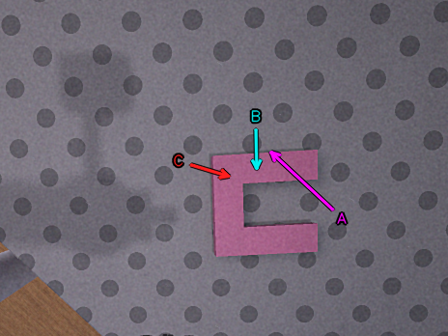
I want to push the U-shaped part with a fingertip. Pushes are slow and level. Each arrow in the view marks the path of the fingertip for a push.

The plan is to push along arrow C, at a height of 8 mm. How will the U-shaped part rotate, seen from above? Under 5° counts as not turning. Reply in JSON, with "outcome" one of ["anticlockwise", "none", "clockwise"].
{"outcome": "clockwise"}
